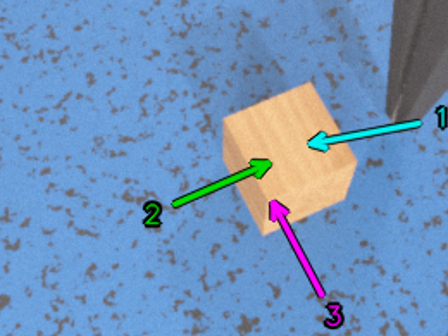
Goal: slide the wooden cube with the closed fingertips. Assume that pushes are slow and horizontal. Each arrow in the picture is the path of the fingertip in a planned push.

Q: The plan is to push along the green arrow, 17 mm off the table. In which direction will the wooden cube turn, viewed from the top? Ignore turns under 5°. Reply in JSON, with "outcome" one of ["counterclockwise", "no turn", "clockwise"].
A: {"outcome": "no turn"}
